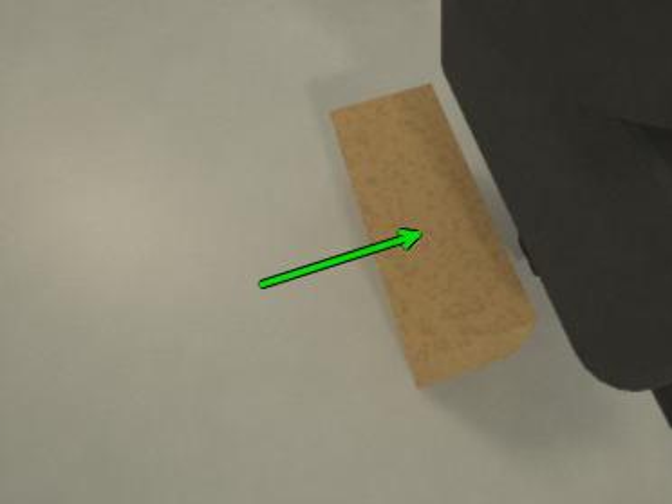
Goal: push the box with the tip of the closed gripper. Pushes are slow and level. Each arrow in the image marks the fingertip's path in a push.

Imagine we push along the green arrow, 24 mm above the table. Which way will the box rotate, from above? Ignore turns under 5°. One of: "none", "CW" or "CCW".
none
